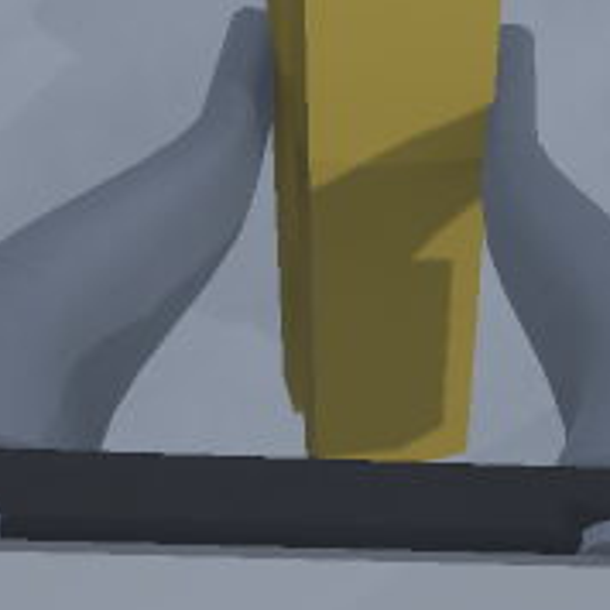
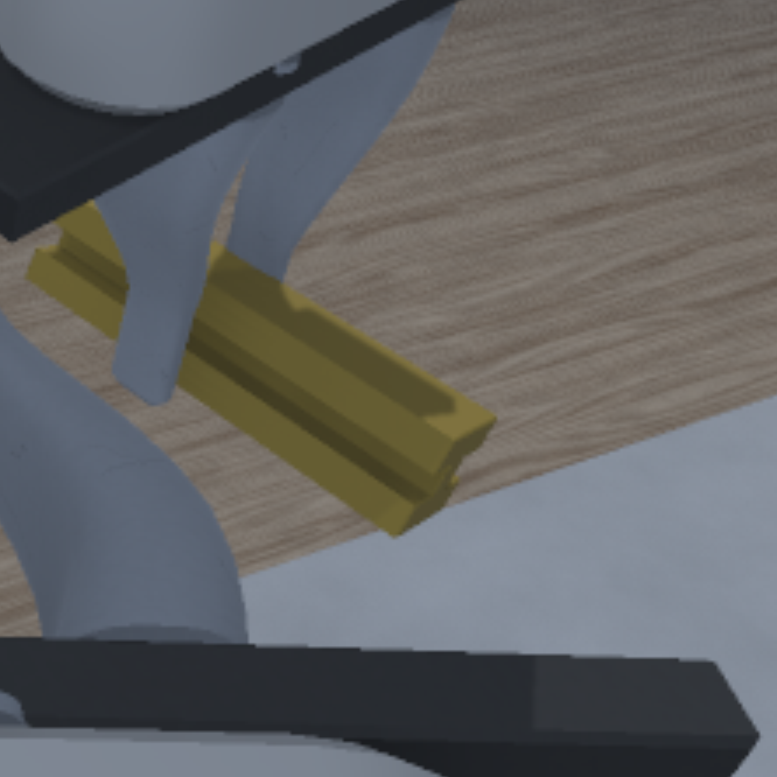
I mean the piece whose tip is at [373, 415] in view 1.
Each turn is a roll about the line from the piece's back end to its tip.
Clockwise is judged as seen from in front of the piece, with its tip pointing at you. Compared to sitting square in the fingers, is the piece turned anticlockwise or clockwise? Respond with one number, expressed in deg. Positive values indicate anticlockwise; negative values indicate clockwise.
-20
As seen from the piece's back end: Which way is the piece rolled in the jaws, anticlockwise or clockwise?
Anticlockwise
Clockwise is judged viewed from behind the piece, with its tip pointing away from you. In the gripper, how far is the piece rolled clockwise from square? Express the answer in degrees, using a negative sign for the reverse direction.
-20
